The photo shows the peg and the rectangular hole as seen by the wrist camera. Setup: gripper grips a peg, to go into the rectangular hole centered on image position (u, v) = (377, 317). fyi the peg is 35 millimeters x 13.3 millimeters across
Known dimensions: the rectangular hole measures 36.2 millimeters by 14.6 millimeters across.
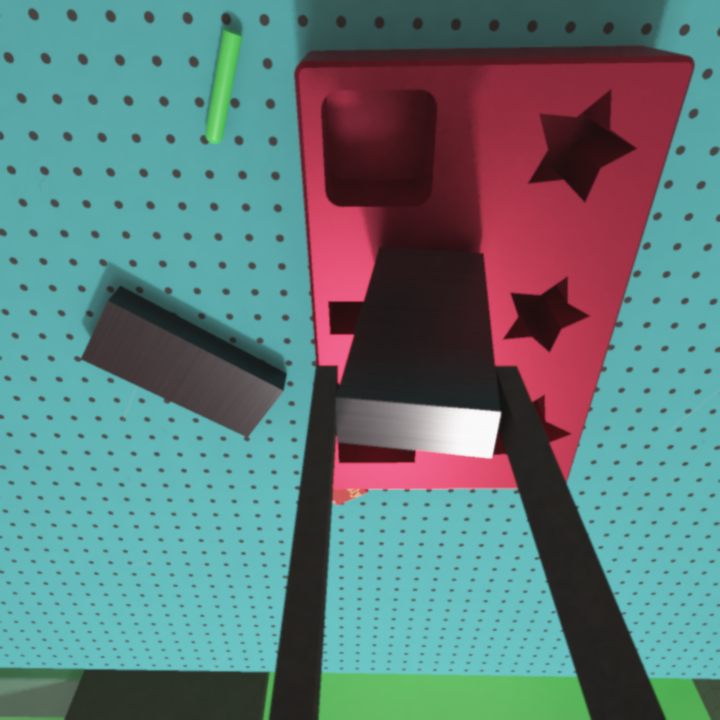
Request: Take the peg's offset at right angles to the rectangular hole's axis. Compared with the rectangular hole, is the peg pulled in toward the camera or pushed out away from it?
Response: Pulled in
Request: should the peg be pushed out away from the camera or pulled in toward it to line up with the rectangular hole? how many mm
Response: pushed out away from the camera, 18.4 mm
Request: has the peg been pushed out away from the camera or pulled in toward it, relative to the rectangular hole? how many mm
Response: pulled in toward the camera, 18.4 mm
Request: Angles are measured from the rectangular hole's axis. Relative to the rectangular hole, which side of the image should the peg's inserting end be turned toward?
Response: Left
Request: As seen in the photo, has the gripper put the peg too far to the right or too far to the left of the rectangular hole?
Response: It has put it too far to the right.
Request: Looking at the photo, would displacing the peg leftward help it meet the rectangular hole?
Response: Yes
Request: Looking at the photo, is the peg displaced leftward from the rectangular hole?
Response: No
